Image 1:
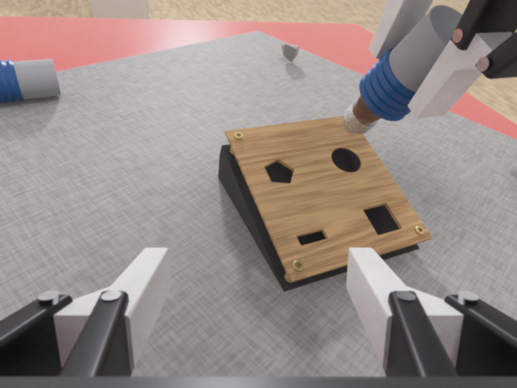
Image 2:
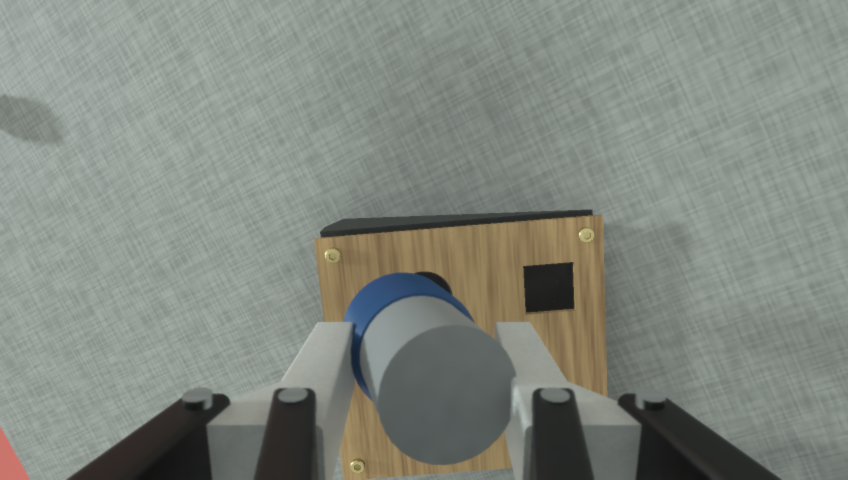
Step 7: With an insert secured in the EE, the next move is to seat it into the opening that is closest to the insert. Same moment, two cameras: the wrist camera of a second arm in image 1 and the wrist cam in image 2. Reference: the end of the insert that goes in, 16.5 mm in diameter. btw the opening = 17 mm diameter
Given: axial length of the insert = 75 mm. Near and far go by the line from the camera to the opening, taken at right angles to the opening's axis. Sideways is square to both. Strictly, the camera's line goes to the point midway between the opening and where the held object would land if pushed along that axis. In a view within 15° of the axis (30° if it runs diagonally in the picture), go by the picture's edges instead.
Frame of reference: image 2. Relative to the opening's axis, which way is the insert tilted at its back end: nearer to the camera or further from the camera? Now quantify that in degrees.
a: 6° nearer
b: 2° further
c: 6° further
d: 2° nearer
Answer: a

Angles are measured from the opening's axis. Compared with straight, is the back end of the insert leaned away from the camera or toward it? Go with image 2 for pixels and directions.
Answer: Toward the camera

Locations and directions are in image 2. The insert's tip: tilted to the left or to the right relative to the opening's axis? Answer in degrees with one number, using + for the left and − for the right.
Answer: +13

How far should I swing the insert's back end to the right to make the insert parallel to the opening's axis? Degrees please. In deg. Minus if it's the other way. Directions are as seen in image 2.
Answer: -13

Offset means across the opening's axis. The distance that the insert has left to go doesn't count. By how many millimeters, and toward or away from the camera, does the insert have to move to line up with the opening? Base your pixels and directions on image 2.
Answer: 0.8 mm away from the camera.

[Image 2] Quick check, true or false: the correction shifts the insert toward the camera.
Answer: False

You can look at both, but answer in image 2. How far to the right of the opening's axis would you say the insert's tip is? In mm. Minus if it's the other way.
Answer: -13.1
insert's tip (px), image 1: [349, 127]
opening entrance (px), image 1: [346, 159]
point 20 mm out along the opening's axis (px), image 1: [361, 135]
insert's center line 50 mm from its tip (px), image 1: [412, 70]
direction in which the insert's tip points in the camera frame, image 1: [-0.36, 0.37, 0.86]
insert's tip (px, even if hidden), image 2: [381, 303]
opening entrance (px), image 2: [424, 298]
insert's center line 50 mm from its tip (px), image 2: [418, 353]
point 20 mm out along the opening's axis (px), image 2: [424, 319]
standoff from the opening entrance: 12.4 mm
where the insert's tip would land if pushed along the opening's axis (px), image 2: [384, 291]
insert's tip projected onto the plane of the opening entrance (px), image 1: [340, 142]

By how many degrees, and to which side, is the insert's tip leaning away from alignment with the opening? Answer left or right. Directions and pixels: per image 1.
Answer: 13 degrees, left

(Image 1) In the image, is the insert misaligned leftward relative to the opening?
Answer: Yes

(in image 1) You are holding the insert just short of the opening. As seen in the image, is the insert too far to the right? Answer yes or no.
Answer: No
